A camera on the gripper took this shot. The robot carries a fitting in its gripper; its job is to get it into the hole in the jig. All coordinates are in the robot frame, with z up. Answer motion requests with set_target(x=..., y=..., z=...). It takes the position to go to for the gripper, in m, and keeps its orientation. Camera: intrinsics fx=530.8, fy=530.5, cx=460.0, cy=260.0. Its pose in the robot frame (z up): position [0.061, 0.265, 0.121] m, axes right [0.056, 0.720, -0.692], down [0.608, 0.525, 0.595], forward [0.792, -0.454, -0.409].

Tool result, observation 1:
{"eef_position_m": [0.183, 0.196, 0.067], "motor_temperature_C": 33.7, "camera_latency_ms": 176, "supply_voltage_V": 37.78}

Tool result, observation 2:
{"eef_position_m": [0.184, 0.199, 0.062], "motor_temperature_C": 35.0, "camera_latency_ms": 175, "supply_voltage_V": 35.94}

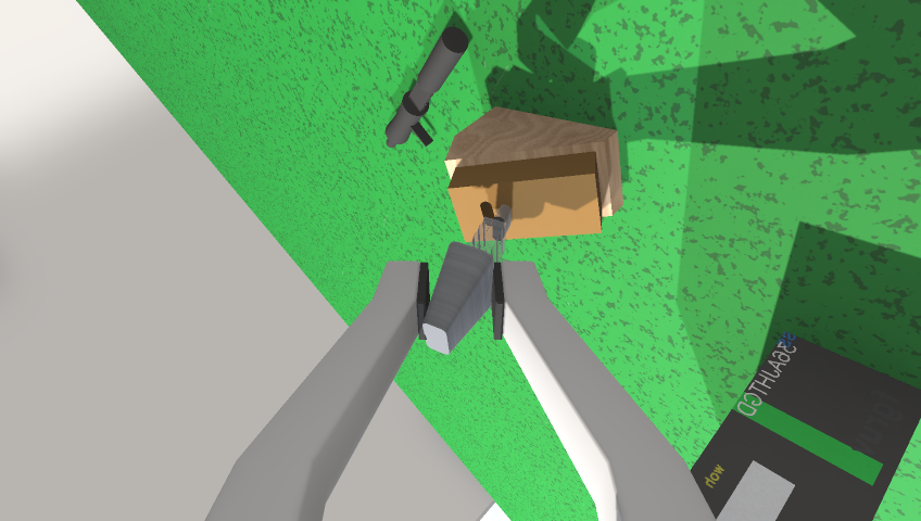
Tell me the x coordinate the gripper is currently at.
0.184 m
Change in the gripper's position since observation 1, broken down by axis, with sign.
[0.001, 0.003, -0.005]
